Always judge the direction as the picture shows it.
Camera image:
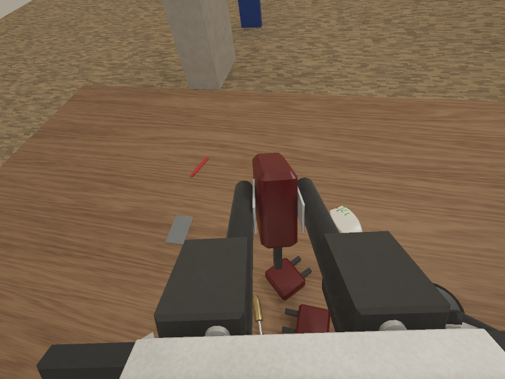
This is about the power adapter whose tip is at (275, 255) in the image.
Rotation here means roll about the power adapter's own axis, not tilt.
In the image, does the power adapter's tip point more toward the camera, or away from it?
away
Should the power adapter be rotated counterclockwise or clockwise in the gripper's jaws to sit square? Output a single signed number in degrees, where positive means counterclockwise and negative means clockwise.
-4
